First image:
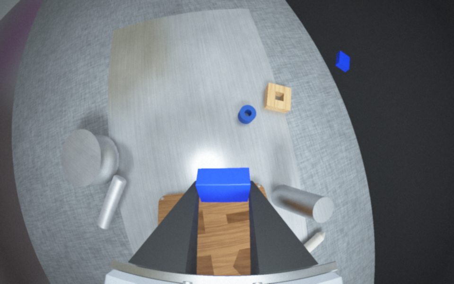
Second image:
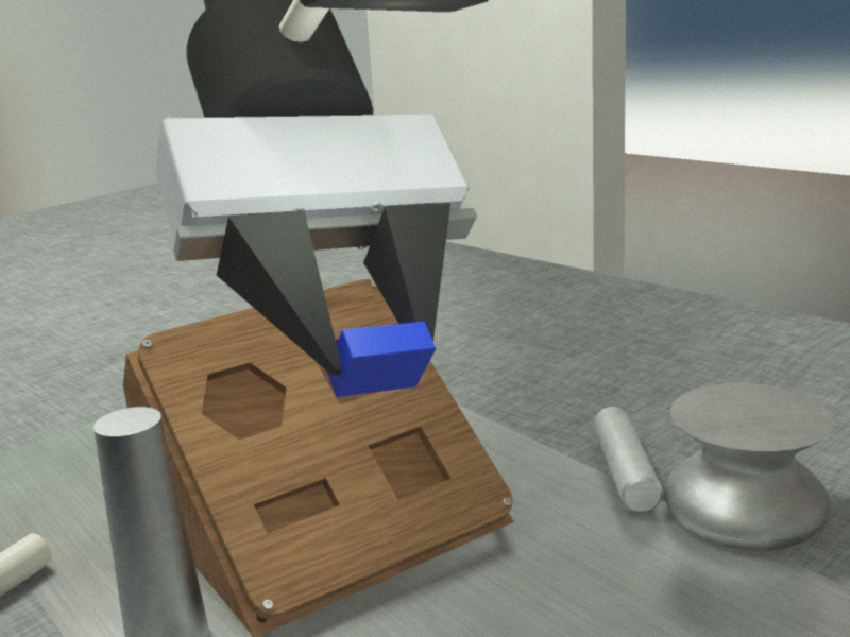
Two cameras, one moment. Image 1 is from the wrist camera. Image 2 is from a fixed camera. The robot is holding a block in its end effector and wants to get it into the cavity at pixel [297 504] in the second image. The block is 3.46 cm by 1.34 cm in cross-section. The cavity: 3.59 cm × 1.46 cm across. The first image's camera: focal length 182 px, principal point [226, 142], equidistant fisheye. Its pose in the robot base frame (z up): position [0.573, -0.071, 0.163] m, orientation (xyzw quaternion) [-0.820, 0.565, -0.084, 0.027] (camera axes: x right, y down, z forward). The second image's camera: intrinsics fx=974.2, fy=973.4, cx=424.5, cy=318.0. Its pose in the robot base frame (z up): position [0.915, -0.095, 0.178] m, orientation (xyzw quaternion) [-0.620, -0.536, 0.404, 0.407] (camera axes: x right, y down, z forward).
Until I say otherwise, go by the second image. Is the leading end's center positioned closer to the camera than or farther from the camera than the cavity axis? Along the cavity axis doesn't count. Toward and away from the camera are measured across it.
Farther
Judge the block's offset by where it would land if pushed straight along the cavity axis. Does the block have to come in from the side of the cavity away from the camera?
Yes
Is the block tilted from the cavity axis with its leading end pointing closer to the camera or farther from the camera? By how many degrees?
2.4 degrees closer
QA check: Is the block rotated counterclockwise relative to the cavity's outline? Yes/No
No
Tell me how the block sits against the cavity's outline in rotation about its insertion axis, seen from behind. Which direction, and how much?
Clockwise, 10.0 degrees
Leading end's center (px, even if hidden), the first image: [224, 194]
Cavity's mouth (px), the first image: [241, 215]
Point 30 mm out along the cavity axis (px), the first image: [243, 204]
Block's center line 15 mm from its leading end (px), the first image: [223, 184]
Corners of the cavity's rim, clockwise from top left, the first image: [225, 212], [255, 207], [258, 218], [227, 223]
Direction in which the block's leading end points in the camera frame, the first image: [0.03, 0.69, 0.72]
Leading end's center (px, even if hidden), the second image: [371, 378]
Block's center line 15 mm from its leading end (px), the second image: [381, 356]
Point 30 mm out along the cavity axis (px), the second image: [311, 473]
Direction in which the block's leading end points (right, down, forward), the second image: [-0.30, 0.61, 0.73]
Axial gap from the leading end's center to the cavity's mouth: 76.9 mm
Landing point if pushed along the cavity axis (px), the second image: [329, 469]
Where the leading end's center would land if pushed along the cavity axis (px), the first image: [225, 226]
